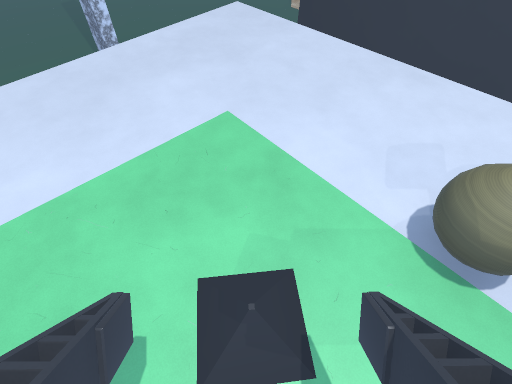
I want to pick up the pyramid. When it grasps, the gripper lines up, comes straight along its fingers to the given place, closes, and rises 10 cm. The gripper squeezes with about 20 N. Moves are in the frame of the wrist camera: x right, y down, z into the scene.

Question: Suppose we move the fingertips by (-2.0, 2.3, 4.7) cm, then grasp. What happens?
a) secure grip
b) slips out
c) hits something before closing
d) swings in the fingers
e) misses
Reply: c

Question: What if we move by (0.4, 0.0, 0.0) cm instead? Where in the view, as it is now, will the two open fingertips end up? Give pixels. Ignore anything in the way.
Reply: (145, 316) and (371, 315)

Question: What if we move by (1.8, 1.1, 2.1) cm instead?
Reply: (200, 321) and (387, 320)
